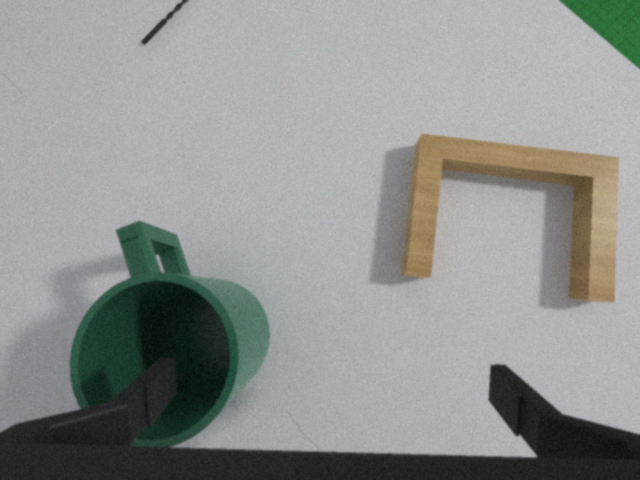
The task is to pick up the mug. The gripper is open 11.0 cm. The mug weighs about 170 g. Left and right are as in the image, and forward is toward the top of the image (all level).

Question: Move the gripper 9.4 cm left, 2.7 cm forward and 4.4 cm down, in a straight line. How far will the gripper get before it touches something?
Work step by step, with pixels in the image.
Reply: Path of the gripper's tip: (330, 378) to (138, 298)
Height above the table: 9.5 cm to 5.1 cm
After 4.8 cm, a finger hits the mug at (85, 332).
Answer: About 4.8 cm

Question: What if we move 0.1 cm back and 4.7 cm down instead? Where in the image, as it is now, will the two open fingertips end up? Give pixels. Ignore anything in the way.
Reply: (216, 357) and (447, 361)

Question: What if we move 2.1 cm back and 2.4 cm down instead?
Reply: (197, 415) and (467, 422)
